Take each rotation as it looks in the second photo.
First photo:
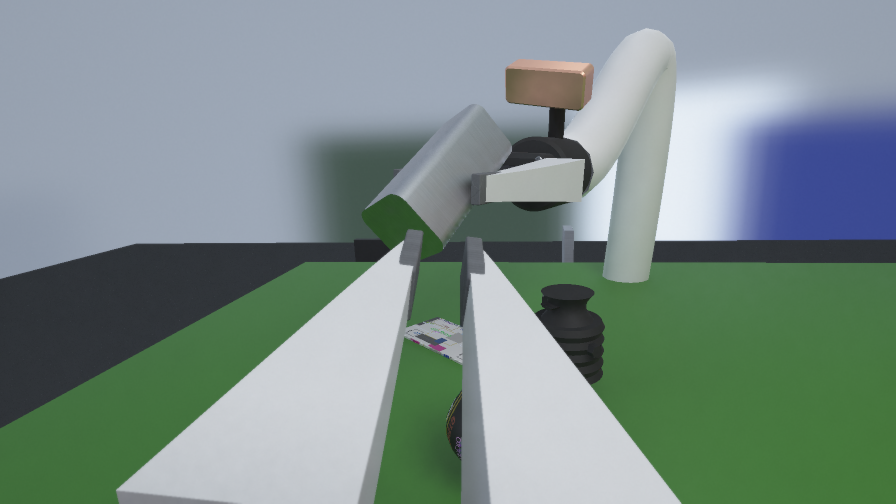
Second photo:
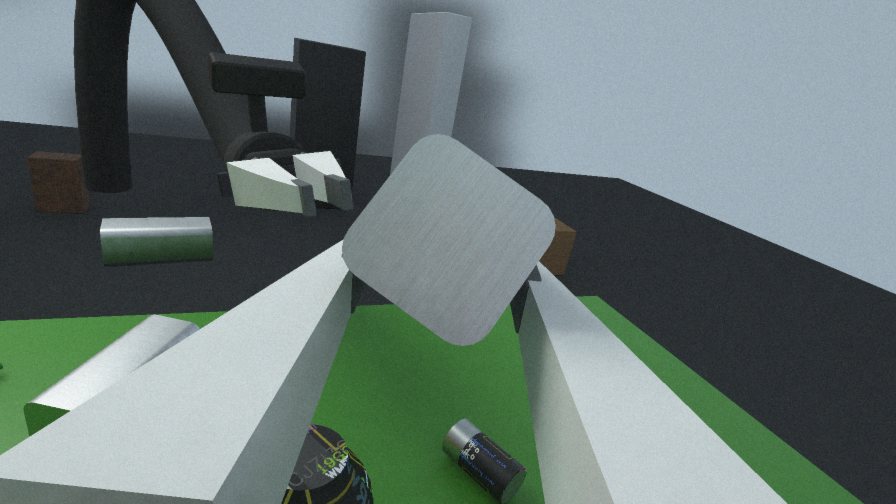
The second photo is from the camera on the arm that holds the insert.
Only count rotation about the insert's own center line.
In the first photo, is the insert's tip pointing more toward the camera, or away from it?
toward
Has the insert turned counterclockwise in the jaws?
no
